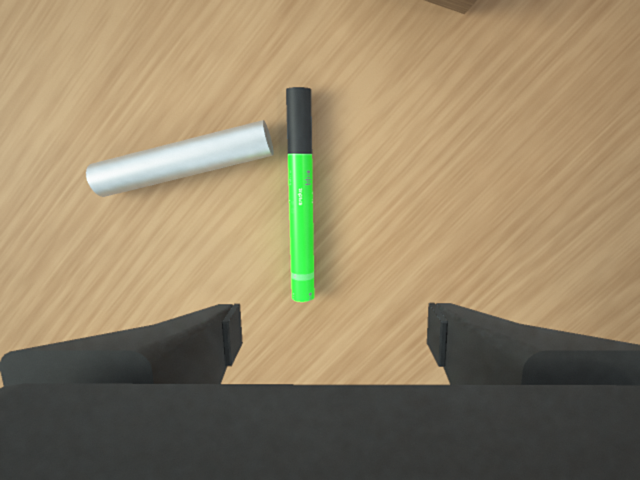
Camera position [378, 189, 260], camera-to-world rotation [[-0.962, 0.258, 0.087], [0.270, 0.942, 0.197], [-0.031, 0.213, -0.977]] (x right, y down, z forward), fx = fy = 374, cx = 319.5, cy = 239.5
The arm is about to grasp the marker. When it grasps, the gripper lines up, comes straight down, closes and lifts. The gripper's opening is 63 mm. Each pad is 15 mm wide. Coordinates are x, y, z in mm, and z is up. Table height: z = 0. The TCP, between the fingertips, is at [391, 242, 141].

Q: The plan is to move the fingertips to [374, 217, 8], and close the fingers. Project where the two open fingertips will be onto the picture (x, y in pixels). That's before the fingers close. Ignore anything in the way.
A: [301, 198] and [395, 197]

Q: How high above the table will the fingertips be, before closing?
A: 8 mm

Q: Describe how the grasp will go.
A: A finger hits the marker on the way in.
